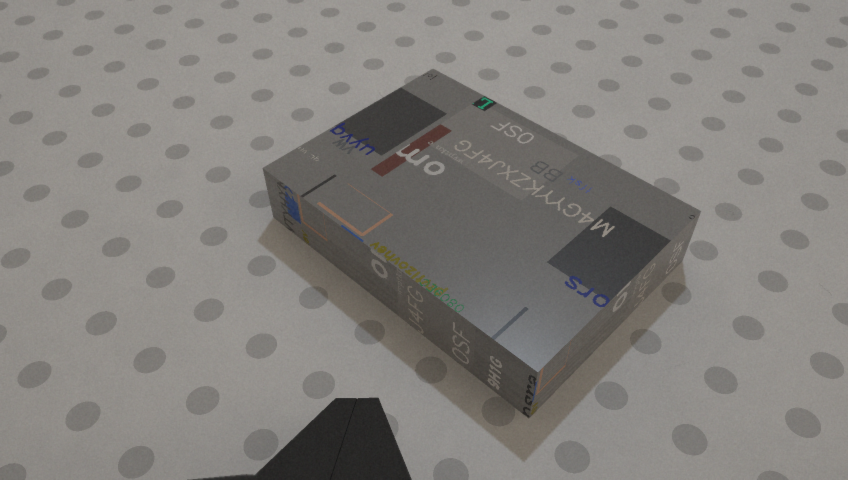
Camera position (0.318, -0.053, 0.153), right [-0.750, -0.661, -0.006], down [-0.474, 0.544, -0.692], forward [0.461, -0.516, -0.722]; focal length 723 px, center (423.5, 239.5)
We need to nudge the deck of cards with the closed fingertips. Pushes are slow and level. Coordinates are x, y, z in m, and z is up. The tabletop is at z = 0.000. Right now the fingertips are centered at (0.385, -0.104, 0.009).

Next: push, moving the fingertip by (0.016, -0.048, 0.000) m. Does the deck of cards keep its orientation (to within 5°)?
Yes

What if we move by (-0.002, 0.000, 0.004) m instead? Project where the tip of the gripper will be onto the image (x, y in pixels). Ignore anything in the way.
(362, 415)

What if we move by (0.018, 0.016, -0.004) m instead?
(251, 432)
